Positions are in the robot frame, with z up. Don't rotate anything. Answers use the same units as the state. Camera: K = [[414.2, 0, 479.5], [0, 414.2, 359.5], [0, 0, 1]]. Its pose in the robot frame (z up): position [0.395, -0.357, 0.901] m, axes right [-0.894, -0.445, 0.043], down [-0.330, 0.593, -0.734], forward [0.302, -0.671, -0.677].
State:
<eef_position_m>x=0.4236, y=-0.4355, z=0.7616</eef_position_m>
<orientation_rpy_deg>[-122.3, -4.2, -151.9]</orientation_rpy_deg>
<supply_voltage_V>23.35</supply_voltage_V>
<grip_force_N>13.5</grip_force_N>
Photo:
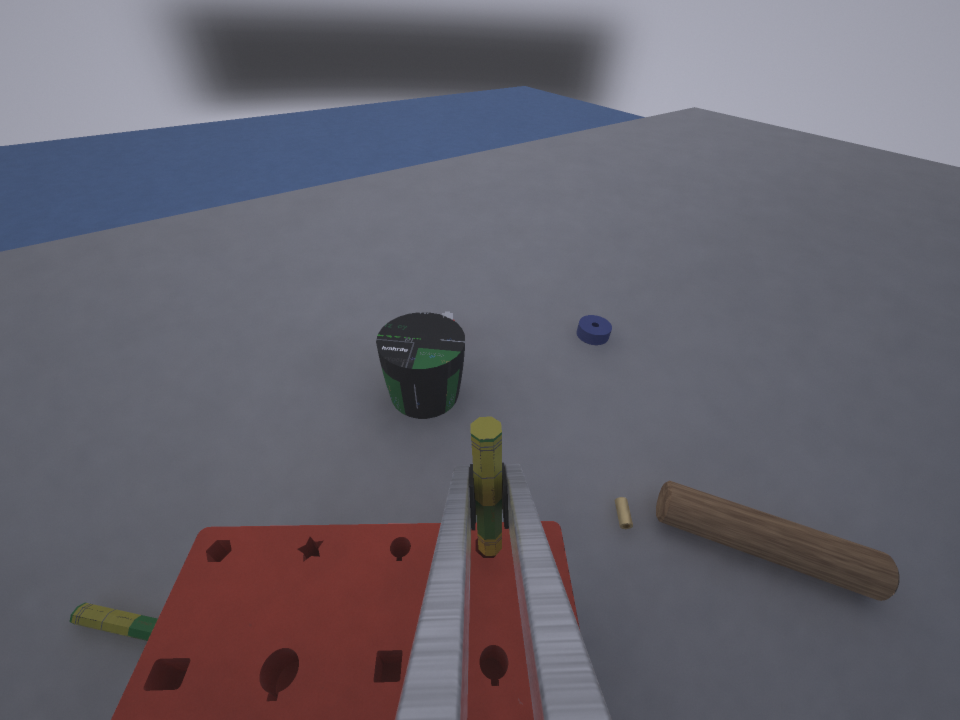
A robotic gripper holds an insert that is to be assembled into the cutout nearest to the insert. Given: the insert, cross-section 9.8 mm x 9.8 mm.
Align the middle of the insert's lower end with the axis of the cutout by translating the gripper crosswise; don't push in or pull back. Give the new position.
x=0.4254, y=-0.4383, z=0.7616
